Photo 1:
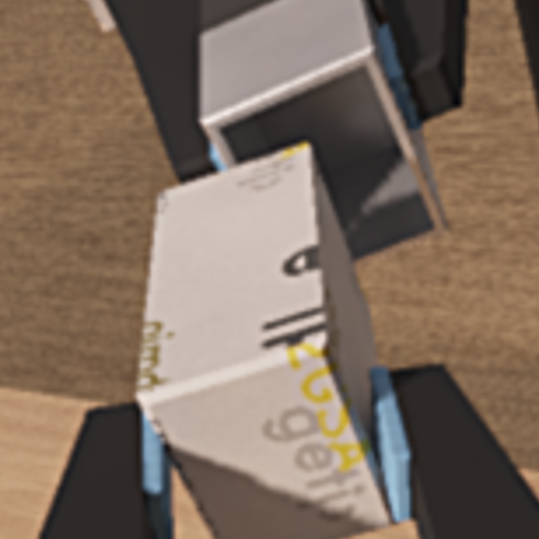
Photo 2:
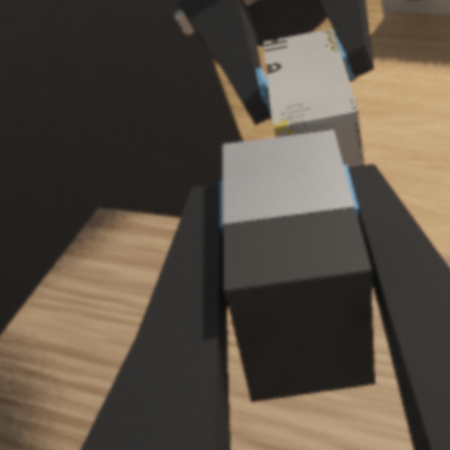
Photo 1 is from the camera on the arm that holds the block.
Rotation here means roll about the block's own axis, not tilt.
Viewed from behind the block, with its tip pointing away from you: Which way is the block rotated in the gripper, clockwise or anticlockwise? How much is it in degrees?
Anticlockwise, 14°
